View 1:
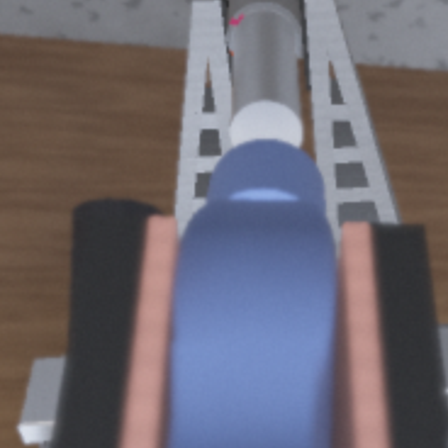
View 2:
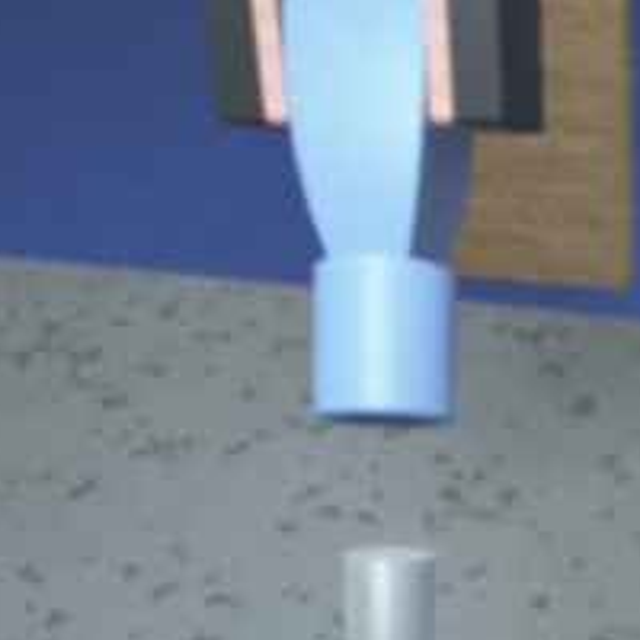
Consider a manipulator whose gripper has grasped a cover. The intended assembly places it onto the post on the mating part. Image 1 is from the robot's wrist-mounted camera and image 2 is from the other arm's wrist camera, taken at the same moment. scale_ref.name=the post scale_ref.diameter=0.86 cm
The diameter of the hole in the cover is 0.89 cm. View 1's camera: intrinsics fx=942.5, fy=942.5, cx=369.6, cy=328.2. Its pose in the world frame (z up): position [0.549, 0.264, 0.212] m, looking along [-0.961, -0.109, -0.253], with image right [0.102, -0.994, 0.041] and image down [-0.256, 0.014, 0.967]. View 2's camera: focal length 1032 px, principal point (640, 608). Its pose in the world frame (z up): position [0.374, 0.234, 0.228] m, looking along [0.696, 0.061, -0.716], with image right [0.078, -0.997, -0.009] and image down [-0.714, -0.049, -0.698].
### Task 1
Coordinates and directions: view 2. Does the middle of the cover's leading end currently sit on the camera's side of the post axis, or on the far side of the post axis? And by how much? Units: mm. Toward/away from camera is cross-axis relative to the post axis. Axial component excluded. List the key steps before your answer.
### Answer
View 2: leading end at (386, 420), post at (388, 554)
View 1: leading end at (267, 192), post at (266, 133)
Let g be the gap along the axis, d the offset away from view 2's camera, and s the offset to the right in view 2
s ≈ 0.0 mm
In view 2 it looks 12.5 mm out along the axis: 0.99 g + 0.16 d = 12.5
In view 1 it looks 6.3 mm out along the axis: 0.5 g - 0.83 d - 0.26 s = 6.3
Solving: g = 12.6 mm, d = 0.0 mm
=> 0.0 mm

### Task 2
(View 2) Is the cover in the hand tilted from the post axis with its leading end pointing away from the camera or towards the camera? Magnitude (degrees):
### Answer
Towards, 9°

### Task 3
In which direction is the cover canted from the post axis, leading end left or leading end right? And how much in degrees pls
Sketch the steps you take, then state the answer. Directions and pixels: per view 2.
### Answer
Leading end at (386, 420)
30 mm back along its center line: (387, 91)
If it were straight, that would be at (380, 72)
The difference has a component of 6.3 px right
At about 11.55 px/mm, that's 6.3 / 11.55 = 0.5 mm
Its rear end leans asin(0.5 / 30) = 1° that way, so its leading end points left
=> Left, 1°
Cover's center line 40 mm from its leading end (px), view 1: (255, 415)
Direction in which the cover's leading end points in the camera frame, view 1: [-0.07, -0.54, 0.84]
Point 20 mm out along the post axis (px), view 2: (384, 339)
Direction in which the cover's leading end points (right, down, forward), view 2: [-0.02, 1.00, 0.05]
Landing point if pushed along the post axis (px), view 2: (388, 554)
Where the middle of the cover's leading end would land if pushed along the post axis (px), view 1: (266, 133)
